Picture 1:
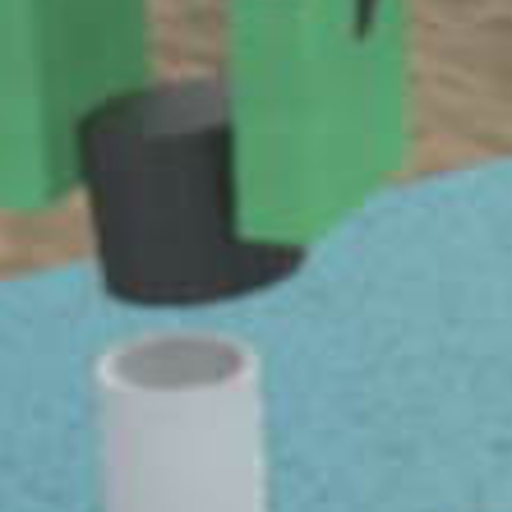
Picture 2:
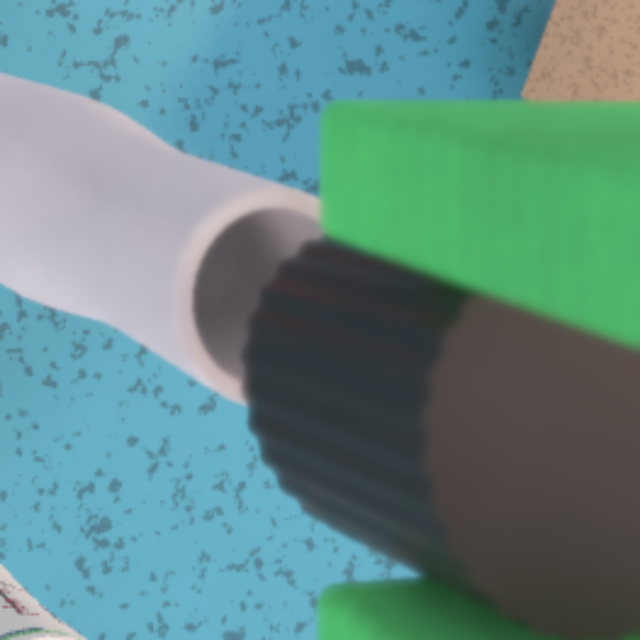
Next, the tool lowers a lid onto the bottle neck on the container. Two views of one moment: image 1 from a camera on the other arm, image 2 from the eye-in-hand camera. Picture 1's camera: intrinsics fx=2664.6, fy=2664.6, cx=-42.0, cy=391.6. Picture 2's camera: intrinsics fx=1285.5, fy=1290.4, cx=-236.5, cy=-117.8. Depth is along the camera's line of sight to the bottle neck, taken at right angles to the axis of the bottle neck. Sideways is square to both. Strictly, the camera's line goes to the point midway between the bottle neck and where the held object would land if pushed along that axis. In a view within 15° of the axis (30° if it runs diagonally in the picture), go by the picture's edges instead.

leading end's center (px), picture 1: (204, 272)
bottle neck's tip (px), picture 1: (176, 362)
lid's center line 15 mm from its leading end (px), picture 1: (181, 136)
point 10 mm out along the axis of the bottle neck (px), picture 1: (171, 275)
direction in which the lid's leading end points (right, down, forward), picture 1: [0.19, 0.92, 0.34]
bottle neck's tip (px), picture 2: (273, 297)
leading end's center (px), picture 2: (377, 377)
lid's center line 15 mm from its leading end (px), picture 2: (542, 430)
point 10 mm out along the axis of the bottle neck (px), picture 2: (356, 336)
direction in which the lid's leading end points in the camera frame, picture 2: [-0.20, 0.16, 0.97]
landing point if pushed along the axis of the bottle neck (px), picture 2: (293, 335)
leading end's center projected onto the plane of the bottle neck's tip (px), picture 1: (208, 359)

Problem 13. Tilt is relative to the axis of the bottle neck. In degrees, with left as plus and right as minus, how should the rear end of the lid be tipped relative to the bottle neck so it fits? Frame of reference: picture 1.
-6°

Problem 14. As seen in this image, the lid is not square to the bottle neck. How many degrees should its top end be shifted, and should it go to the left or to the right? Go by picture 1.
6 degrees, to the right

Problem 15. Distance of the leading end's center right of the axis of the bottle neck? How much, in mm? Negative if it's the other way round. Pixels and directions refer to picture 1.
3.4

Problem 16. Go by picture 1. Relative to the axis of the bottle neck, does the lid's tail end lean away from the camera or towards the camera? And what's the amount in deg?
away, 3 degrees

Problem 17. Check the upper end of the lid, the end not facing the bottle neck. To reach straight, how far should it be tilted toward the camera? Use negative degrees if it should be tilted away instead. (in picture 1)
3°

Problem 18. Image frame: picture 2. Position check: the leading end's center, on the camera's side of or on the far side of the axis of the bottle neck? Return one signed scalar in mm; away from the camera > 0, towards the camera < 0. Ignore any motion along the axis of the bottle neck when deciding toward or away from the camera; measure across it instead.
2.8

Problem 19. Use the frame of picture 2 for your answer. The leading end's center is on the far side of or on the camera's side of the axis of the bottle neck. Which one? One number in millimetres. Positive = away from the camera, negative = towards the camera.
2.8

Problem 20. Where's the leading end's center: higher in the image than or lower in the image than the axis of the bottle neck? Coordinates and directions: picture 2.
lower
